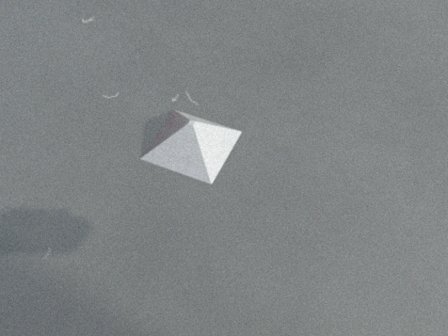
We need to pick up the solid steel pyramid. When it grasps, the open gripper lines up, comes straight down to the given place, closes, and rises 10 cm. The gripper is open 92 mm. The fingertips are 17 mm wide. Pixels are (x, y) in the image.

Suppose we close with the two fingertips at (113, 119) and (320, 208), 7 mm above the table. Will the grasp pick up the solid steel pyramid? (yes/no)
no
